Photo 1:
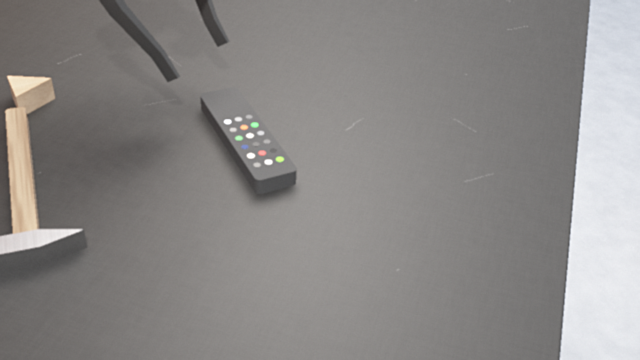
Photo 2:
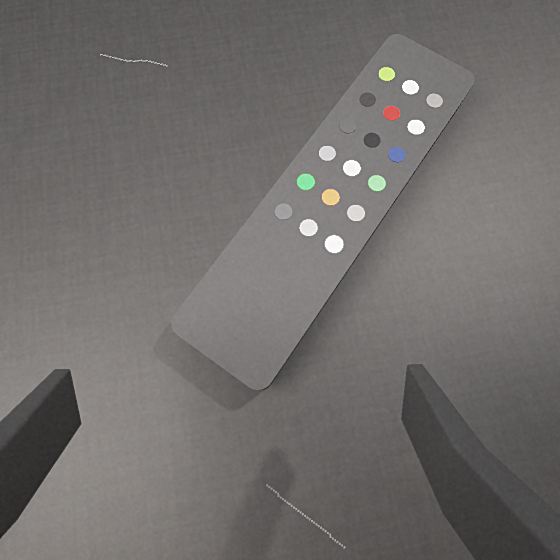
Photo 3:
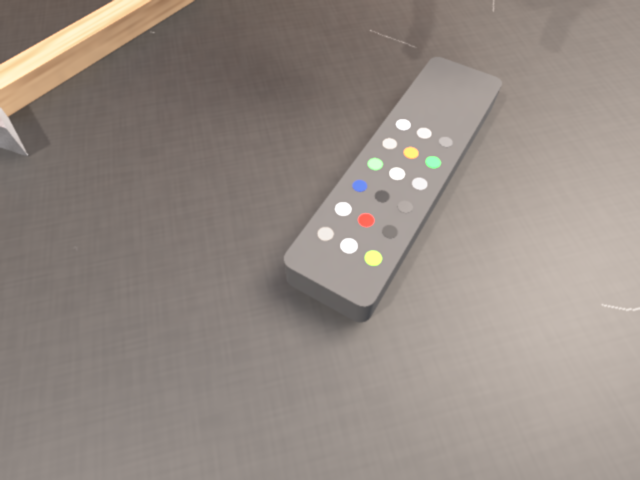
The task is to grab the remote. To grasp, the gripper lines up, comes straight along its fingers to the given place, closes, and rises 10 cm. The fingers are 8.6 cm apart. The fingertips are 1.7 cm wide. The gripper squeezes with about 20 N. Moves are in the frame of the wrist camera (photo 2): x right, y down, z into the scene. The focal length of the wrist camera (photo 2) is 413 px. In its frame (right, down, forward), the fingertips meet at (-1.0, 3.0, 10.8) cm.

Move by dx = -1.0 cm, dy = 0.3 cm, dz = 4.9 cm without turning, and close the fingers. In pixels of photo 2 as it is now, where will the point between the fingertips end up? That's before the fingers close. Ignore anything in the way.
(227, 366)

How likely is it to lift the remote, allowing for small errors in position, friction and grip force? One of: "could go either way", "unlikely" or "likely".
unlikely
